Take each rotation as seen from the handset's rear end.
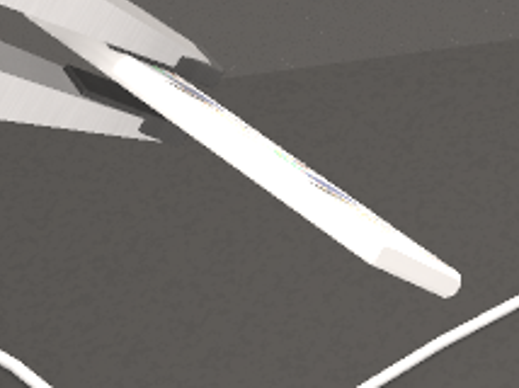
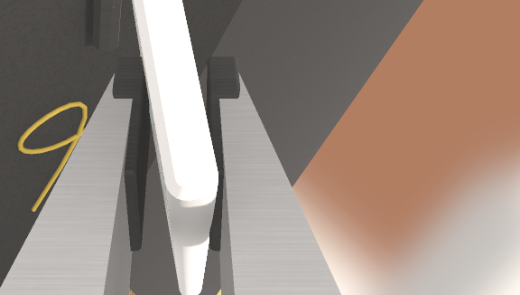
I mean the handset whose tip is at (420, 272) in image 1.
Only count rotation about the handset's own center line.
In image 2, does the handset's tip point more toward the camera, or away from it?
Away
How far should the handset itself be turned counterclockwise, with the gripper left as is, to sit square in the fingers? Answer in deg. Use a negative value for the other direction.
-10
